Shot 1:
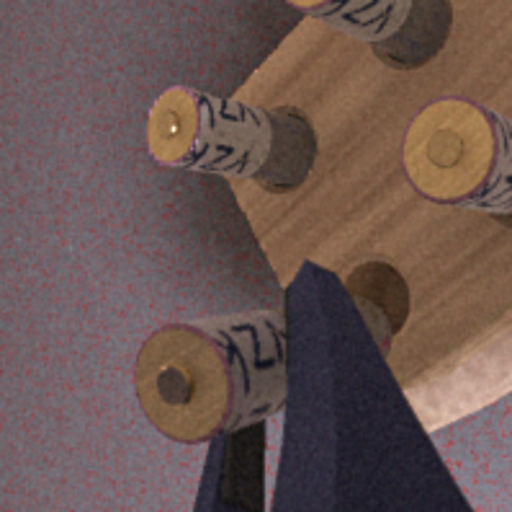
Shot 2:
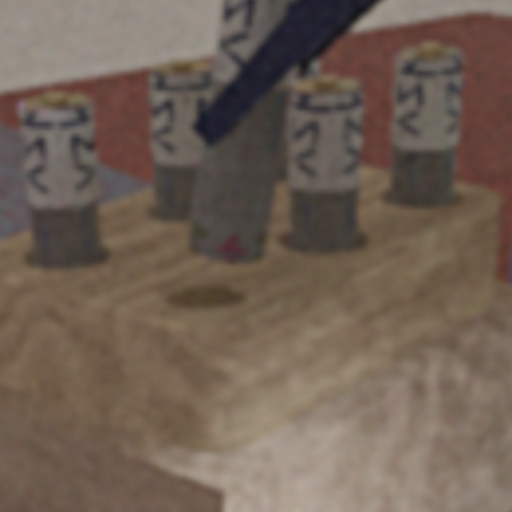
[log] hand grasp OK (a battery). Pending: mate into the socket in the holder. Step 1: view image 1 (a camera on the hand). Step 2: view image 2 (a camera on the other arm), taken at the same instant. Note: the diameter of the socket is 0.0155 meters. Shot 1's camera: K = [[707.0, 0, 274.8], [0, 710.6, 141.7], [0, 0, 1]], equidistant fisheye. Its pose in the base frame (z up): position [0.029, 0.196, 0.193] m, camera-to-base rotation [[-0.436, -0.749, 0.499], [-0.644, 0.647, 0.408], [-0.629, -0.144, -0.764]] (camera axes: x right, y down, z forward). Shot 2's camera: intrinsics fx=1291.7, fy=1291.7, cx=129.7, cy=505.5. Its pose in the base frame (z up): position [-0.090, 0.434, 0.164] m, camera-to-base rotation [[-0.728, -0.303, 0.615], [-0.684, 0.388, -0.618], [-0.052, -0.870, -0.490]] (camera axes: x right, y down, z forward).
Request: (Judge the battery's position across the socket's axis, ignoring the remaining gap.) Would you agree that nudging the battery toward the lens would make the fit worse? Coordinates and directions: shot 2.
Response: Yes
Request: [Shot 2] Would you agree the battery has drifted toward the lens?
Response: Yes
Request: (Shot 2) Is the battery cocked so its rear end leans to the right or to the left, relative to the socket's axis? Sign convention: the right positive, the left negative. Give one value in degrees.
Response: 10
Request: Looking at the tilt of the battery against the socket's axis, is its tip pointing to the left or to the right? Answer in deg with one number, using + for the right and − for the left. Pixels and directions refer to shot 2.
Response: -10
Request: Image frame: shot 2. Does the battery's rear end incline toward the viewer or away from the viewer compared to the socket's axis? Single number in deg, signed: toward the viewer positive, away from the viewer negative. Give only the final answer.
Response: -1
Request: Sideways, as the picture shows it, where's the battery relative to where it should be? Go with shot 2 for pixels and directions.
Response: Too far right
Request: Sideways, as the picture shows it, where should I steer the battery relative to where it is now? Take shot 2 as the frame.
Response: Further left
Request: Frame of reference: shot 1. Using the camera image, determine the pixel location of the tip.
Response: (354, 336)
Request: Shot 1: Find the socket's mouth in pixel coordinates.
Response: (370, 302)
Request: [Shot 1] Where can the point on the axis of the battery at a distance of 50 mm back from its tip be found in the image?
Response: (179, 384)
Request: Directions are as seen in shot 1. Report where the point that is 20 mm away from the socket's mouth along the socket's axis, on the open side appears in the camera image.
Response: (306, 306)
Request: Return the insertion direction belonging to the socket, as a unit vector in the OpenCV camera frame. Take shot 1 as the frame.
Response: [0.63, 0.14, 0.76]
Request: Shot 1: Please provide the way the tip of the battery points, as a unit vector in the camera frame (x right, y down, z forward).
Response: [0.49, 0.13, 0.86]
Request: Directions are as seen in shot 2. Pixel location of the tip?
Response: (225, 251)
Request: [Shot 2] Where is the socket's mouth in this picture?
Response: (206, 291)
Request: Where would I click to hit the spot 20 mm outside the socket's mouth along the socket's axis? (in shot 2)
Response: (203, 187)
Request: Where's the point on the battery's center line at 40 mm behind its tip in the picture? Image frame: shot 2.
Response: (261, 23)
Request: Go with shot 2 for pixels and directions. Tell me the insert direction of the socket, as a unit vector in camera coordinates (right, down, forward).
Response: [0.05, 0.87, 0.49]
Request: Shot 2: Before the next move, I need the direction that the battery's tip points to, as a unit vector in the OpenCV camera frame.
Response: [-0.12, 0.87, 0.49]
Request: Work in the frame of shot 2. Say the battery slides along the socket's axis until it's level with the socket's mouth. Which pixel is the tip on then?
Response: (226, 299)
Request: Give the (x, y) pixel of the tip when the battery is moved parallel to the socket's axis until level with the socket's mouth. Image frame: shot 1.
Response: (381, 332)
